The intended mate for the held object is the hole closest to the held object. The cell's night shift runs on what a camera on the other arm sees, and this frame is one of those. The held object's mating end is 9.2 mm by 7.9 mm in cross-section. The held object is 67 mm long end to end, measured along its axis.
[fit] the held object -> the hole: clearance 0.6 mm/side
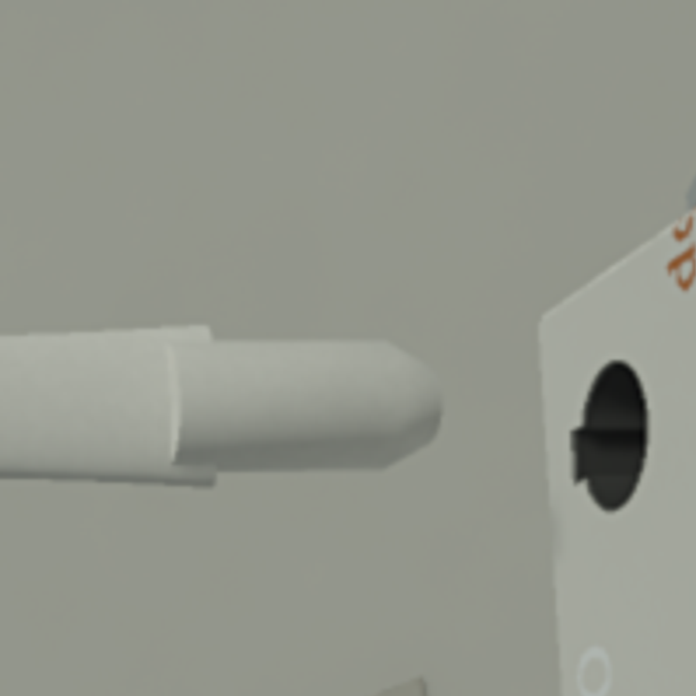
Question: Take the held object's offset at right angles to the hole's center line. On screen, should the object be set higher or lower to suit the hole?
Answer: lower
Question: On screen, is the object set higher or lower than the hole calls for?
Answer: higher
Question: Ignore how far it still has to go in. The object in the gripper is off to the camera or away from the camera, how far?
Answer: Away from the camera, 2 mm.
